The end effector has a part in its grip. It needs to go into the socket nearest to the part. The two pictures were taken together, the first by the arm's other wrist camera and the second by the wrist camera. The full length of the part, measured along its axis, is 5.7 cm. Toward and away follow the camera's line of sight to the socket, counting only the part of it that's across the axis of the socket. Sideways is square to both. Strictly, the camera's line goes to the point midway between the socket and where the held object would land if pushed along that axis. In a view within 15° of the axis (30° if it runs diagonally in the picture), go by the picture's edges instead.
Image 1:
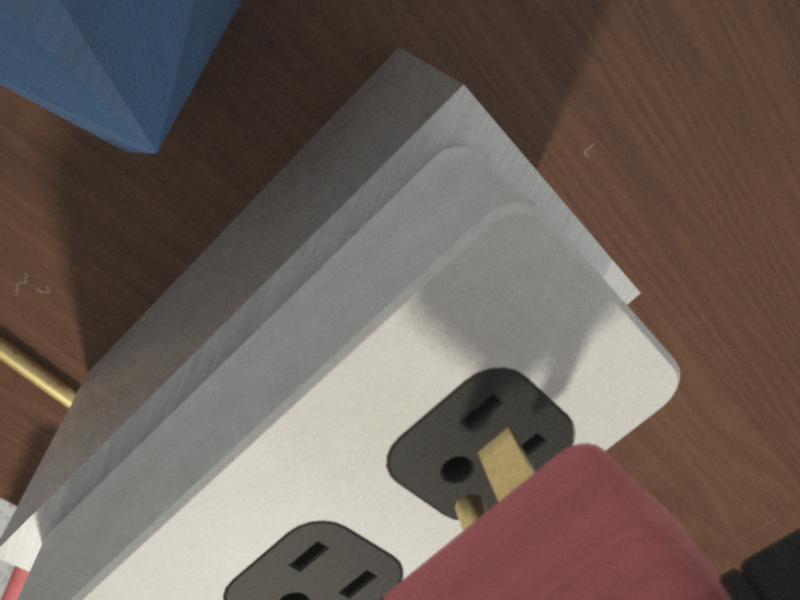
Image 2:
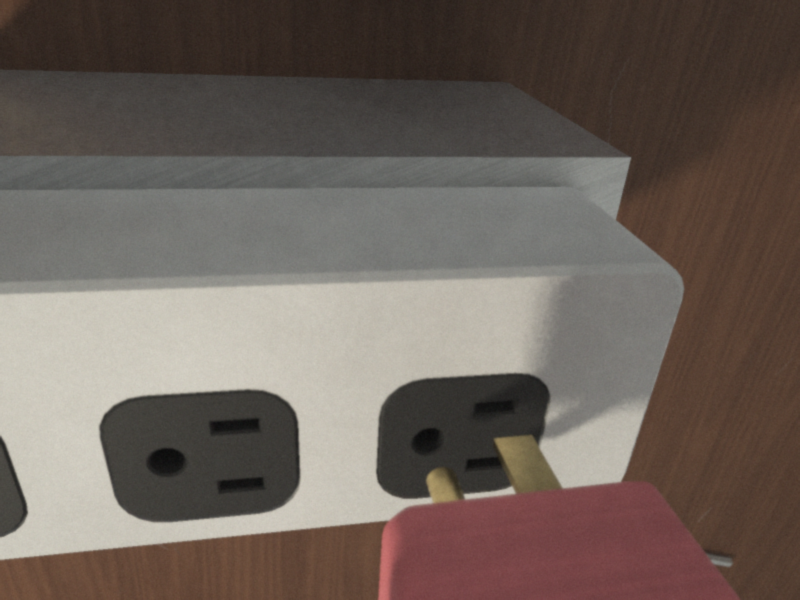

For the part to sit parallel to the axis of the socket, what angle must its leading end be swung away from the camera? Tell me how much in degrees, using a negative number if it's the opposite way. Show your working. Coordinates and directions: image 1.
If it were straight, the part would be seen about 47° from end-on
It's seen about 45° from end-on
Its back end leans 47 - 45 = 2° towards the camera, so its leading end points away from the camera
=> -2

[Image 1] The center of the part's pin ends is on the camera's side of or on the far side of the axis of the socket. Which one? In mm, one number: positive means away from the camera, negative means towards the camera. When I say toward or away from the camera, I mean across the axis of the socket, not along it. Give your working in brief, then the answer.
Image 1: leading end at (495, 481), socket at (482, 449)
Image 2: leading end at (475, 472), socket at (462, 439)
Let g be the gap along the axis, d the offset away from image 1's camera, and s the offset to the right in image 1
s ≈ 0.0 mm
In image 1 it looks 5.4 mm out along the axis: 0.69 g + 0.72 d = 5.4
In image 2 it looks 0.1 mm across the axis (right is positive): -0.69 d + 0.72 s = 0.1
Solving: g = 8.0 mm, d = -0.1 mm
=> -0.1

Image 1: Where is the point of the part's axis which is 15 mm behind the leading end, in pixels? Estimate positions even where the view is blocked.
(526, 553)

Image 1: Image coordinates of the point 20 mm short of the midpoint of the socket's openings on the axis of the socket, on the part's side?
(520, 541)

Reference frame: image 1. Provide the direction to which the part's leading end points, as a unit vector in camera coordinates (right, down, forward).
[-0.15, -0.41, 0.90]

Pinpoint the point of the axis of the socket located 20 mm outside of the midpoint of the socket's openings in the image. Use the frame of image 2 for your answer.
(498, 535)

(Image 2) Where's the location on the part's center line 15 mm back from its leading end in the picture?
(508, 549)

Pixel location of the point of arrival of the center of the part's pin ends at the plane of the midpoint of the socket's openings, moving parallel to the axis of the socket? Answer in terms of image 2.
(463, 438)

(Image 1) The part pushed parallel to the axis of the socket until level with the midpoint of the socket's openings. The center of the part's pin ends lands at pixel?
(482, 448)
